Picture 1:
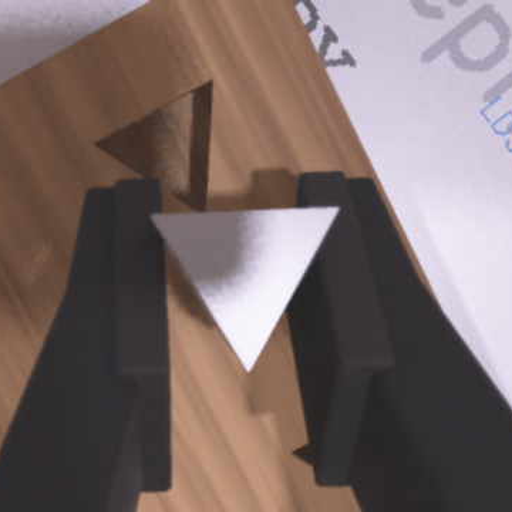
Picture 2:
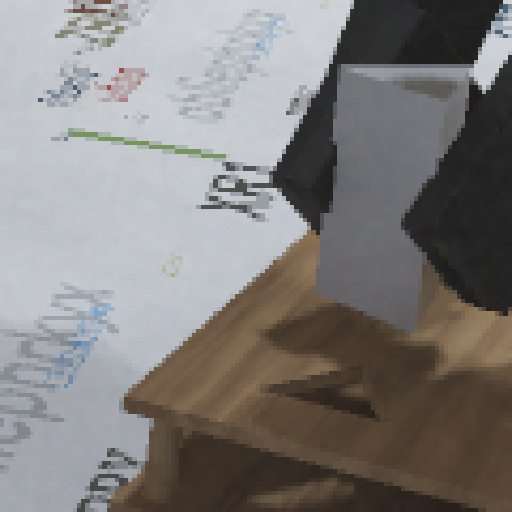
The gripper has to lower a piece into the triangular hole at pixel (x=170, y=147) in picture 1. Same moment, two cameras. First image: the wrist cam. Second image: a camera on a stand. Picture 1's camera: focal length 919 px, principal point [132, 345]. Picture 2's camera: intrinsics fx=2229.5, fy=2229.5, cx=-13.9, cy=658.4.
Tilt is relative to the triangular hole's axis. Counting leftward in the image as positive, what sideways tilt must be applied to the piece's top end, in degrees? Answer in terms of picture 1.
2°
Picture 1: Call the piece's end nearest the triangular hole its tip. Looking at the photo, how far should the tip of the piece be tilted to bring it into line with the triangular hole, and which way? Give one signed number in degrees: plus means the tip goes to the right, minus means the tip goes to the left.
2°
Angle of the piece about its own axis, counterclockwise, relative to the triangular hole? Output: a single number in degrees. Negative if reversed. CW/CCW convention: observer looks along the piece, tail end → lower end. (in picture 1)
-25
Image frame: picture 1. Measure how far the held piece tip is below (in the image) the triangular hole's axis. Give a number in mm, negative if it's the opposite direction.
17
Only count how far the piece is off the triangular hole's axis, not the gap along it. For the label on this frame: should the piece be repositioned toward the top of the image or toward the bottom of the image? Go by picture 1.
Top
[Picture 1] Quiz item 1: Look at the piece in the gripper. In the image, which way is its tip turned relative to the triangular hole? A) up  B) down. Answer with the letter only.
B
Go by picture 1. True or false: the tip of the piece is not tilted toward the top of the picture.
True
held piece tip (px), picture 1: [221, 260]
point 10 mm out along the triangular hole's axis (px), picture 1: [169, 141]
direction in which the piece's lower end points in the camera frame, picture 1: [0.02, -0.11, 0.99]
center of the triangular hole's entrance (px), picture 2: [336, 392]
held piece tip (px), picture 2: [389, 304]
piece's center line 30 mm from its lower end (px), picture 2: [415, 108]
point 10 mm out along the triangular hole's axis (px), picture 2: [348, 328]
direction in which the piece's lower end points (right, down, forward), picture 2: [-0.04, 0.86, 0.51]
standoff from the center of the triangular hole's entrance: 8 mm
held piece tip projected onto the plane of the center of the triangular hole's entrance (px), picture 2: [379, 353]
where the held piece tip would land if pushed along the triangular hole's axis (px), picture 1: [219, 257]
